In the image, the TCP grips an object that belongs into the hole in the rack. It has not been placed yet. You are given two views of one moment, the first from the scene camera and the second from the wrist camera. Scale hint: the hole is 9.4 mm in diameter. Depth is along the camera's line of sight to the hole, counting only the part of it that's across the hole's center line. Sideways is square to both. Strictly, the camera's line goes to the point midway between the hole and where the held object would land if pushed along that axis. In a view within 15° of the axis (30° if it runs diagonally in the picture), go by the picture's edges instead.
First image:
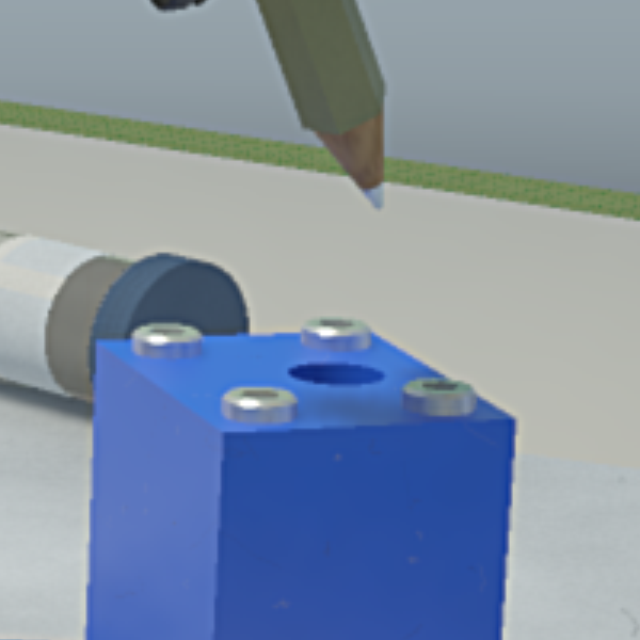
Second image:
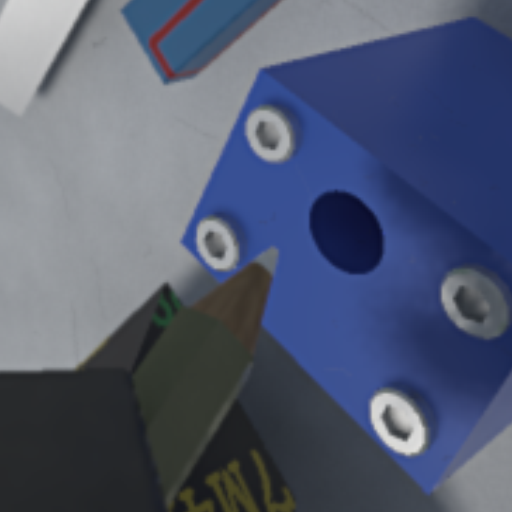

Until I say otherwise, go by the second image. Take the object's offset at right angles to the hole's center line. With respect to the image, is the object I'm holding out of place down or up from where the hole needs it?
up
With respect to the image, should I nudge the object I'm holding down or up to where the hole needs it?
down
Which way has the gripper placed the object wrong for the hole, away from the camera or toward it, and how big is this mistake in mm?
Toward the camera, 3.1 mm.
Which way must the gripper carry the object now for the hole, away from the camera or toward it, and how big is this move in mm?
Away from the camera, 3.1 mm.
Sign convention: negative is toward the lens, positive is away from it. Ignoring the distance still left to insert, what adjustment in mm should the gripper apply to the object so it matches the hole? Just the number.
3.1
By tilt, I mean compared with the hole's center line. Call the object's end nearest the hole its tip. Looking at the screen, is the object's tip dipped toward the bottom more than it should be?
No
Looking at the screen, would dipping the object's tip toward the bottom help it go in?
Yes
